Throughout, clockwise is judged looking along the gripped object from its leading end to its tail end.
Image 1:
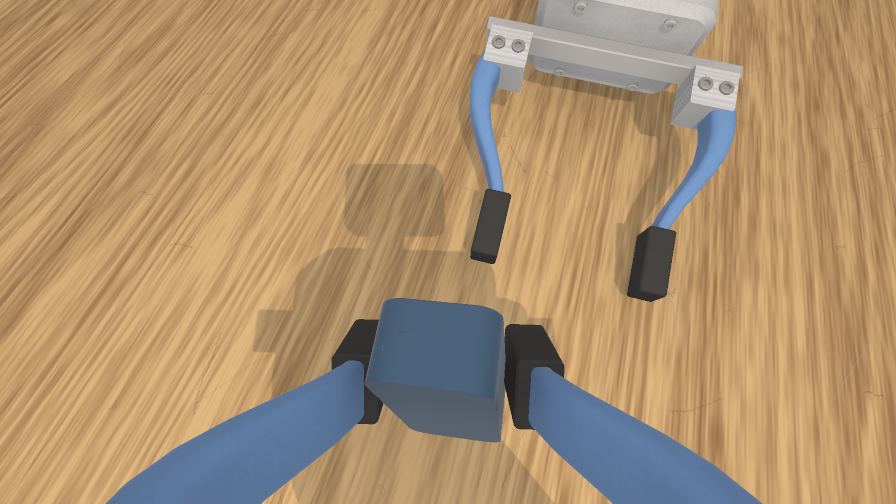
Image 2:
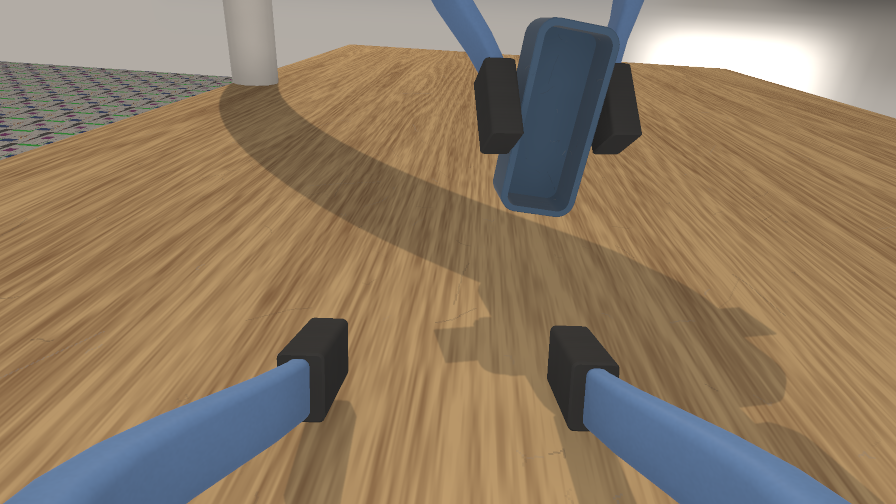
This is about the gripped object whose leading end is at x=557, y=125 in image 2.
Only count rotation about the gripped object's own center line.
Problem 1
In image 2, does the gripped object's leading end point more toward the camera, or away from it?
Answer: toward

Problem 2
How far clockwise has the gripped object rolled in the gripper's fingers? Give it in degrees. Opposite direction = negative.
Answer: 7
